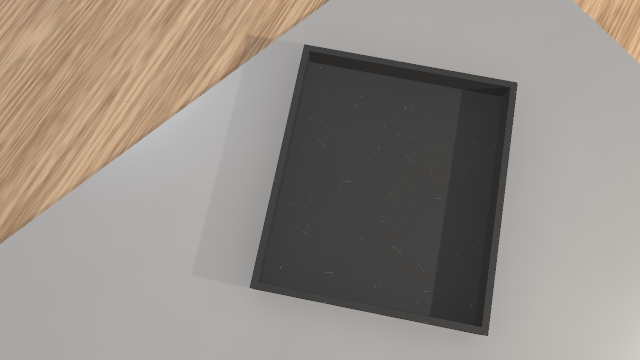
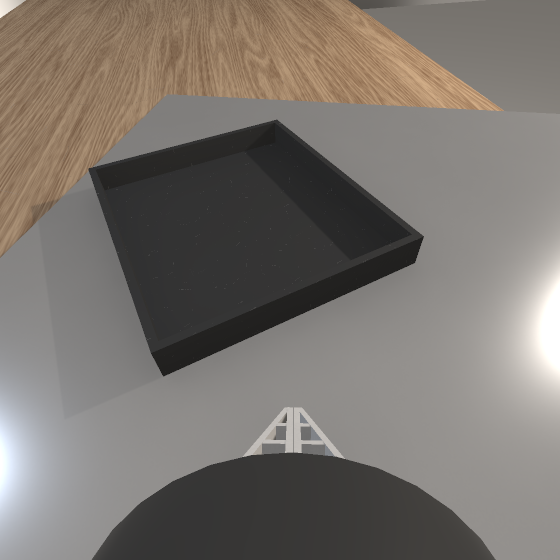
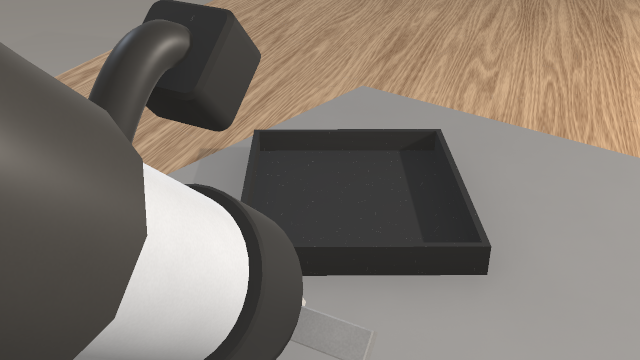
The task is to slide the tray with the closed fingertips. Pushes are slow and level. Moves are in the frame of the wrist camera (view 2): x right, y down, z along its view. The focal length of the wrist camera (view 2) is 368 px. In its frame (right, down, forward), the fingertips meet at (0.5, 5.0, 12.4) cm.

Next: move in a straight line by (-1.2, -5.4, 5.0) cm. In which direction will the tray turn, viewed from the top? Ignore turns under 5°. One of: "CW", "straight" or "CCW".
straight

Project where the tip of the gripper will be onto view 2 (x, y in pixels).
(263, 273)
